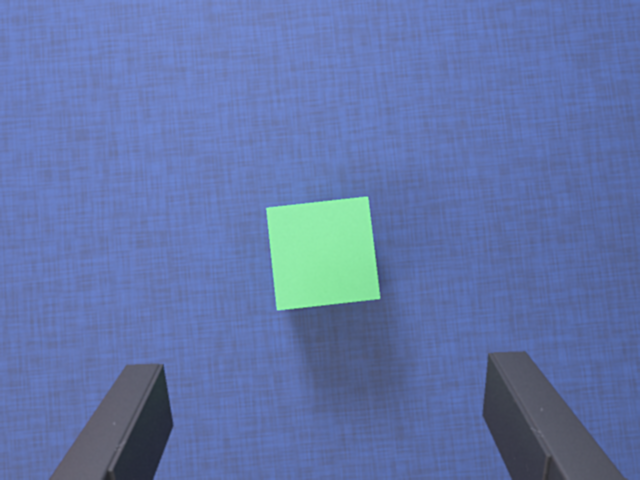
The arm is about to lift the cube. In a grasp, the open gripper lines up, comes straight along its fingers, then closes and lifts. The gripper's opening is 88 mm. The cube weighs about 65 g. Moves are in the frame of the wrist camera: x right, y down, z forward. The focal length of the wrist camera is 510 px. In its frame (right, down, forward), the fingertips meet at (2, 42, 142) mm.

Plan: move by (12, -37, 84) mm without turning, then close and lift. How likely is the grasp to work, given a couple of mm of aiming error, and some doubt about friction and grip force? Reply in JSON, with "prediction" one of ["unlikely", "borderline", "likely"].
{"prediction": "likely"}

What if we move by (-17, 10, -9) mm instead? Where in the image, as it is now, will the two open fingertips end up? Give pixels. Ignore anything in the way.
(93, 442) and (430, 431)

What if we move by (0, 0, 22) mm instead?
(189, 373) and (462, 363)

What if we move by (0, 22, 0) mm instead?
(169, 474) and (484, 464)

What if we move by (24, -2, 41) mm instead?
(270, 354) and (515, 346)

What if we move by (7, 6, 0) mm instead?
(195, 417) and (510, 407)
